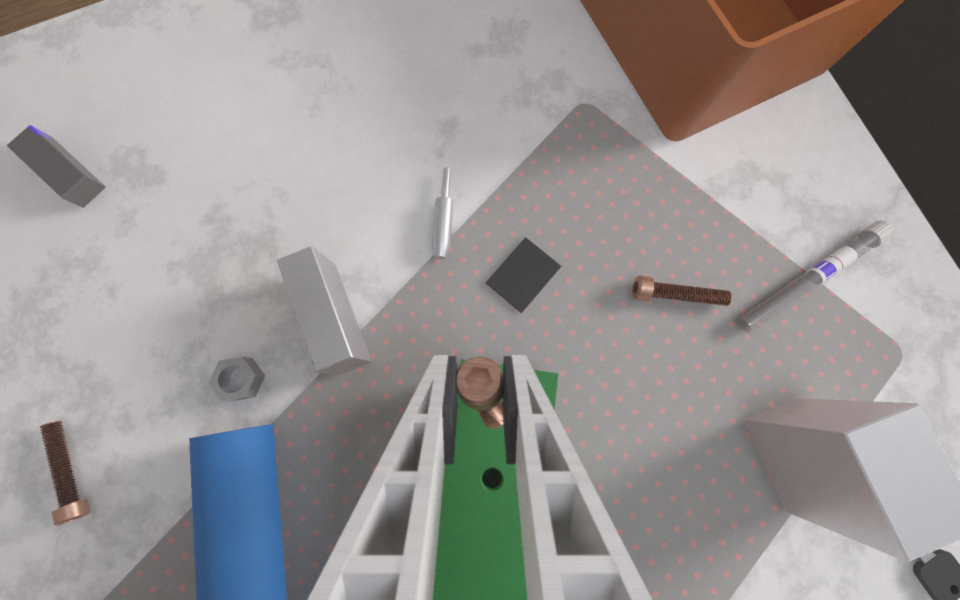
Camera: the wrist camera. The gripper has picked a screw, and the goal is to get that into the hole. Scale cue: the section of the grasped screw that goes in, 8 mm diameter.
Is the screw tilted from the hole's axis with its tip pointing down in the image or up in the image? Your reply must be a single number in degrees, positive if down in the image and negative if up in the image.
15

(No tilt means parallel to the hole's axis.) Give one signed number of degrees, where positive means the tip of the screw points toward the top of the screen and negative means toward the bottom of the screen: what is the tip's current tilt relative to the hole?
-15

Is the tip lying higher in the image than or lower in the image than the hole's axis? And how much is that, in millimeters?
higher, 27.0 mm

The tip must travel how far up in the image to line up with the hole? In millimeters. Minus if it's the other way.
-27.0

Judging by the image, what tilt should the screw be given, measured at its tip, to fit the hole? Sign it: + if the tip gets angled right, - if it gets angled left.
-6°

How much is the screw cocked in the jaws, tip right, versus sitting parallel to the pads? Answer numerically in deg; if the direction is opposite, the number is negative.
6

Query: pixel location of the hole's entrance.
(492, 479)

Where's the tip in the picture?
(493, 417)

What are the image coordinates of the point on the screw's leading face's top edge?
(494, 405)

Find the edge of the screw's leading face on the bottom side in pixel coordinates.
(493, 428)

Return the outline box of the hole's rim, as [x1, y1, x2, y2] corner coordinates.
[481, 468, 502, 490]

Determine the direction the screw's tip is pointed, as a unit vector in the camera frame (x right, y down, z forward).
[0.11, 0.44, 0.89]

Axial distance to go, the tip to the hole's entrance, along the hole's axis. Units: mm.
Unclear when looking along the axis: roughly 23 to 43 mm. A look from the side would help.

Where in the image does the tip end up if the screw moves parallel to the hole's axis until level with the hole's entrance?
(491, 411)

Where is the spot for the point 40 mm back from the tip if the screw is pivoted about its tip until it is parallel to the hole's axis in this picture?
(498, 428)

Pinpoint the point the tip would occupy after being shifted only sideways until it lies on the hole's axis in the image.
(495, 502)
